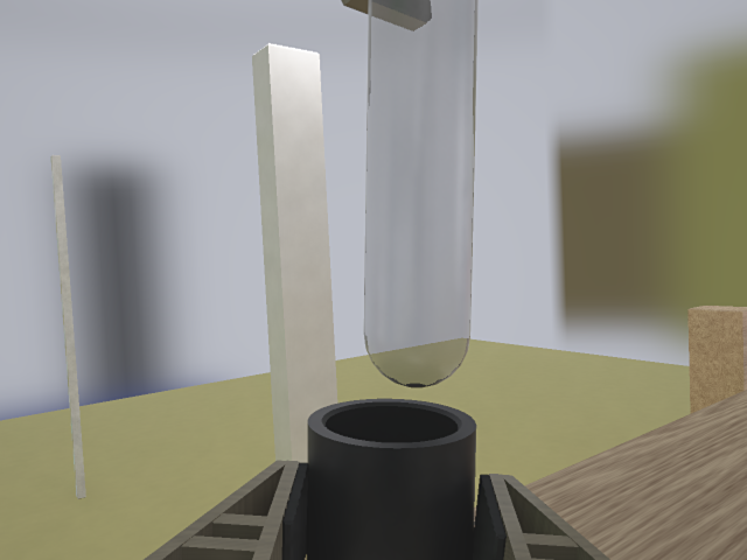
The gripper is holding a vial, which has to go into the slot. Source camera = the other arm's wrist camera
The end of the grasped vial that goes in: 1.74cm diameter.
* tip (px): (415, 385)
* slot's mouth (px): (391, 419)
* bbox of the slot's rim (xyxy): [325, 402, 458, 441]
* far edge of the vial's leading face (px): (415, 383)
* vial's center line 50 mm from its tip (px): (421, 76)
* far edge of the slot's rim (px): (393, 402)
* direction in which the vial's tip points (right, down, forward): [-0.01, 1.00, 0.05]
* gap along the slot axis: 5.0 mm
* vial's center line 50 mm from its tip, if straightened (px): (421, 76)
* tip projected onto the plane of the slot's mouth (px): (415, 415)
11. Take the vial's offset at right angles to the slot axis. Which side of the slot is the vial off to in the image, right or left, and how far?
Right, 3.8 mm
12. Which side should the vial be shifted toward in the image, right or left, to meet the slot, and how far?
Left, 3.8 mm
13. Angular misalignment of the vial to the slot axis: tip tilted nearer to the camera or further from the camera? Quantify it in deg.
0°
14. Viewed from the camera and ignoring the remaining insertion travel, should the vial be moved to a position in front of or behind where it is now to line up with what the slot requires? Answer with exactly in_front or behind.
in_front
